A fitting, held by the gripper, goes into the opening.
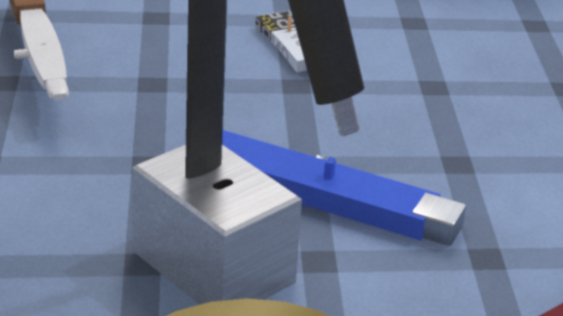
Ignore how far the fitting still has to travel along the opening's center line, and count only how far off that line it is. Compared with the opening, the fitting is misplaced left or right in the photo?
Right

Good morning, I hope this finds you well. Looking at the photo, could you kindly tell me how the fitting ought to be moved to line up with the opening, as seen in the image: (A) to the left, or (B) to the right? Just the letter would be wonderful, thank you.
A

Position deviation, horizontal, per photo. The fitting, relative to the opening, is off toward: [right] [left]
Right

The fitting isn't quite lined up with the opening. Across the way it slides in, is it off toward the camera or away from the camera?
toward

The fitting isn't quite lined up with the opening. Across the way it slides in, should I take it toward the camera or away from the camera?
away

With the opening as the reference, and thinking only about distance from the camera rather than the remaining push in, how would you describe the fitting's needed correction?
Further from the camera

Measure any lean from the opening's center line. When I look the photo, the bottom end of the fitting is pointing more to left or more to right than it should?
right

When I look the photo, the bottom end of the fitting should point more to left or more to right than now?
left

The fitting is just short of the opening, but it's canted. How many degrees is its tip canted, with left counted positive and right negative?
-14°

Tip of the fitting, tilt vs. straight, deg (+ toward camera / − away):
-13°

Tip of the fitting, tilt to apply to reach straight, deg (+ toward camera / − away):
13°

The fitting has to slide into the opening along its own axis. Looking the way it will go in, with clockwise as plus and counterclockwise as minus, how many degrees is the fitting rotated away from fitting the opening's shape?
+28°
